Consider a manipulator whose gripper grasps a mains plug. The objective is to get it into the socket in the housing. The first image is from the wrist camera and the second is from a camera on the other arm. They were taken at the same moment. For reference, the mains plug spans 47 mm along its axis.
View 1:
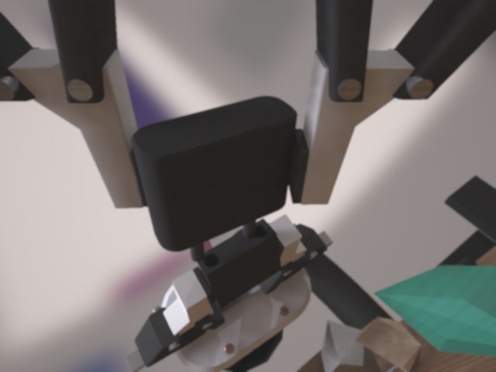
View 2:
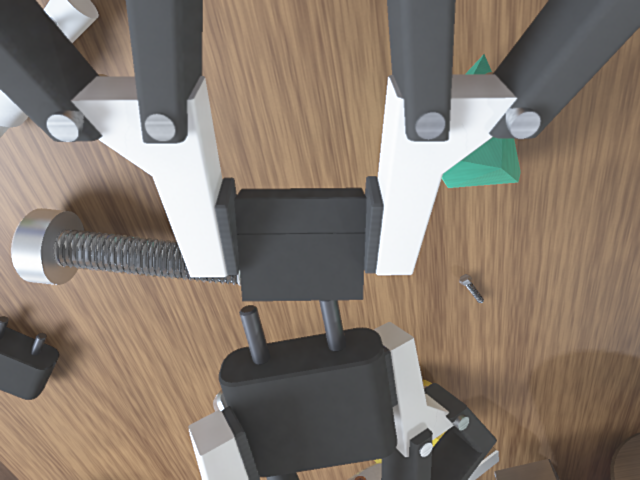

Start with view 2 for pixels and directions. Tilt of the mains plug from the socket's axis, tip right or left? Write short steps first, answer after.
Tip at (287, 301)
30 mm back along its center line: (311, 400)
If it were straight, that would be at (291, 404)
The difference has a component of 20.2 px right
At about 3.86 px/mm, that's 20.2 / 3.86 = 5.2 mm
Its back end leans asin(5.2 / 30) = 10° that way, so its tip points left
Final answer: left
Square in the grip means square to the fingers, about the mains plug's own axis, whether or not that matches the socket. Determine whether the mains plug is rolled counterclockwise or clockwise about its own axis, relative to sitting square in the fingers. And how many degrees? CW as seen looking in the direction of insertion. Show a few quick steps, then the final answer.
Across its tip, its midline runs from (239, 310) to (336, 293)
Square in the fingers, that would run from (241, 322) to (329, 283)
So it's rolled about 28° counterclockwise
Final answer: counterclockwise, 28°
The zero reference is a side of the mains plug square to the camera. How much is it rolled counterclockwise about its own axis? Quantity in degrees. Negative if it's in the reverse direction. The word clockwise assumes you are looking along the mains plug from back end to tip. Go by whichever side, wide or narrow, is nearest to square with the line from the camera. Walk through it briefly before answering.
Across its tip, its midline runs from (239, 310) to (336, 293)
Square to the camera, that would run from (238, 314) to (335, 289)
So it's rolled about 9° counterclockwise
Final answer: 9
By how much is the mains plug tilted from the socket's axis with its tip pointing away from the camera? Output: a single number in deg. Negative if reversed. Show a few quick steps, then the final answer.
Tip at (287, 301)
30 mm back along its center line: (311, 400)
If it were straight, that would be at (291, 404)
The difference has a component of 1.7 px away from the camera
At about 2.71 px/mm, that's 1.7 / 2.71 = 0.6 mm
Its back end leans asin(0.6 / 30) = 1° that way, so its tip points towards the camera
Final answer: -1
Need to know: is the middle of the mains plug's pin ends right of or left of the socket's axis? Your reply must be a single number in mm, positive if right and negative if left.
-3.7
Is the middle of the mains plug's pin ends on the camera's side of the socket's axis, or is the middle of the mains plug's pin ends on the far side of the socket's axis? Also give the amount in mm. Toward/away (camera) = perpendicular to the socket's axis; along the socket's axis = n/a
camera's side, 0.6 mm
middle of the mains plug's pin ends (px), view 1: (224, 245)
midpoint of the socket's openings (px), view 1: (236, 245)
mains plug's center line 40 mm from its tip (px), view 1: (220, 145)
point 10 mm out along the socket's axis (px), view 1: (230, 227)
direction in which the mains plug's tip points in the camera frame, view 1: [-0.02, 0.75, 0.66]
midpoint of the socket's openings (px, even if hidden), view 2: (303, 292)
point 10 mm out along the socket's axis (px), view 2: (303, 328)
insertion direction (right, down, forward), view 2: [0.00, -0.93, -0.36]
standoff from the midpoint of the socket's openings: 2.0 mm
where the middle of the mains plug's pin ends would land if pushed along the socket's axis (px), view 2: (287, 294)
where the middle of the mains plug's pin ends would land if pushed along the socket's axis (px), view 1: (225, 249)
